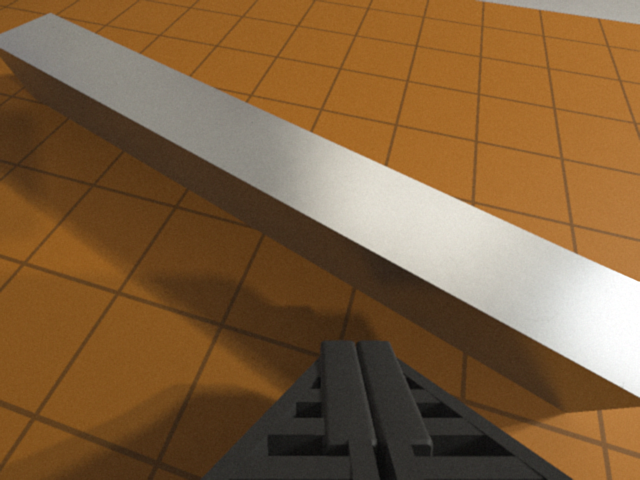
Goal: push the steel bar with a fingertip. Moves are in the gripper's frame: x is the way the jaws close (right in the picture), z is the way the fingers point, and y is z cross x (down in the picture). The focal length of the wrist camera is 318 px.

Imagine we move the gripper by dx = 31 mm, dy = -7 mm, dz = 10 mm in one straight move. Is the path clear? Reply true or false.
false

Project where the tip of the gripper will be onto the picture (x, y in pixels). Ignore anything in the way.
(464, 326)
